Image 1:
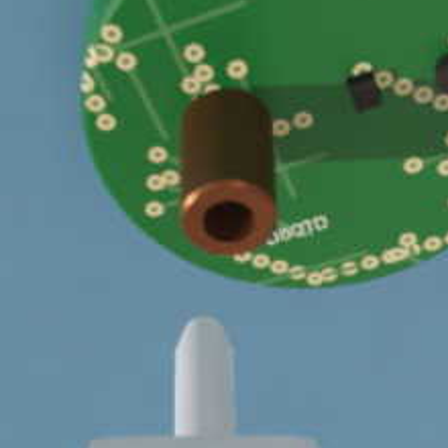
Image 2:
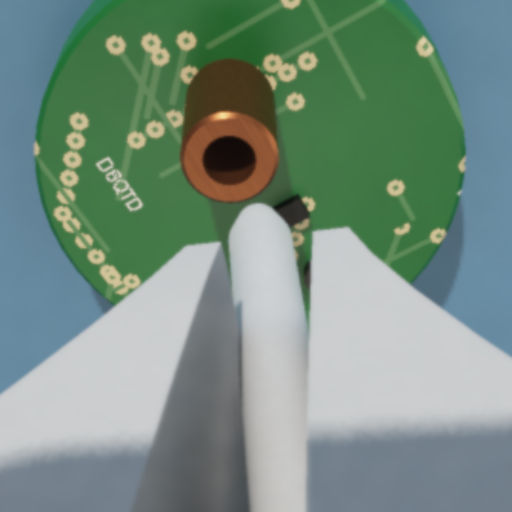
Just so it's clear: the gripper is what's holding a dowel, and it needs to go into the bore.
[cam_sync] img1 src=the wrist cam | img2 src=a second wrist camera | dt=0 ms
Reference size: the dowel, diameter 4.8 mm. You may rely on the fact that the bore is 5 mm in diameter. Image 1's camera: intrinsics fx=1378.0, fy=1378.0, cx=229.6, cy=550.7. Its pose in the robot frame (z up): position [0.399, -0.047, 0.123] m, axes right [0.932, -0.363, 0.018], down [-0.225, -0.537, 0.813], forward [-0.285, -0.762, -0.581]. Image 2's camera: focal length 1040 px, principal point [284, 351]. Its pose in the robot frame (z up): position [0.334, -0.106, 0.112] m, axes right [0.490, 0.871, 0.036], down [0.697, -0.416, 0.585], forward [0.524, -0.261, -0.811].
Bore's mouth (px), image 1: [228, 222]
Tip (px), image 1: [204, 330]
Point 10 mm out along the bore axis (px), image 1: [230, 297]
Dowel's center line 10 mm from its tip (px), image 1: [205, 416]
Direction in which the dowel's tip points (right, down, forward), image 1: [-0.02, -0.79, 0.62]
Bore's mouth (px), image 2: [229, 160]
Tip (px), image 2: [257, 221]
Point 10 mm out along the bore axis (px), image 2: [228, 212]
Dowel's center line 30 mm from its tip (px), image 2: [291, 485]
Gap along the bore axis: 0.017 m
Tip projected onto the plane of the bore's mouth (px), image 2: [254, 132]
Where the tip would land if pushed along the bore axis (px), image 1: [202, 198]
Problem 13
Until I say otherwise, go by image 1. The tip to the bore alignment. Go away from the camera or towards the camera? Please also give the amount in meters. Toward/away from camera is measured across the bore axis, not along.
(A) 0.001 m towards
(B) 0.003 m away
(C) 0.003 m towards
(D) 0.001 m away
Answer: B
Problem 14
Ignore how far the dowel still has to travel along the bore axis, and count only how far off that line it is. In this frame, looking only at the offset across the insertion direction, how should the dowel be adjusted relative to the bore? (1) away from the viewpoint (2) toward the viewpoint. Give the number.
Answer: 1
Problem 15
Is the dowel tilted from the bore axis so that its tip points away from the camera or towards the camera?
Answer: Away
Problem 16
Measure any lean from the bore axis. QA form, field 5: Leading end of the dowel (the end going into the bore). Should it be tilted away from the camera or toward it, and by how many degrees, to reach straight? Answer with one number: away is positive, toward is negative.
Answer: -3°
